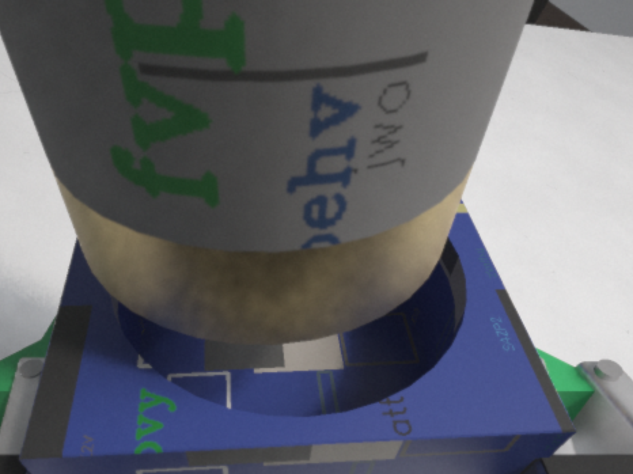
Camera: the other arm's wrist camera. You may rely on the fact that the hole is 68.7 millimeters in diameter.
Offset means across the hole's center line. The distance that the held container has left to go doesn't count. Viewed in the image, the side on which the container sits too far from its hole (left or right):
Left

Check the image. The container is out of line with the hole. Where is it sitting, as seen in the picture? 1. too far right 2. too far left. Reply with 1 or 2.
2

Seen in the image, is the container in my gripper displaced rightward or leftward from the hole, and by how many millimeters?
Leftward, 5.1 mm

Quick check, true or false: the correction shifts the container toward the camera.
True
